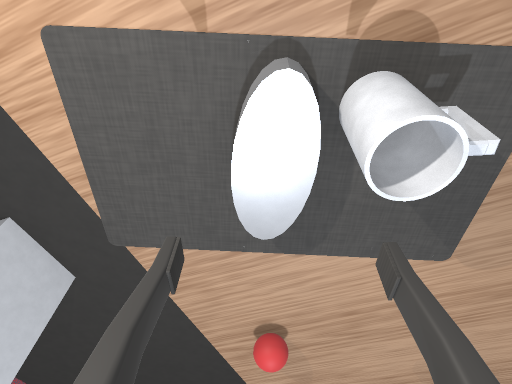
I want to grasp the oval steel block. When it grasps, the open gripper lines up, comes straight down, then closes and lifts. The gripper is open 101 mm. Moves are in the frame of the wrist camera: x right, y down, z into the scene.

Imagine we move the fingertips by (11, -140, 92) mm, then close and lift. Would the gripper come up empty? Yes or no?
Yes

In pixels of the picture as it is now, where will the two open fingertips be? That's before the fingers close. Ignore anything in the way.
(223, 55) and (348, 56)

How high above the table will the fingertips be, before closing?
17 mm
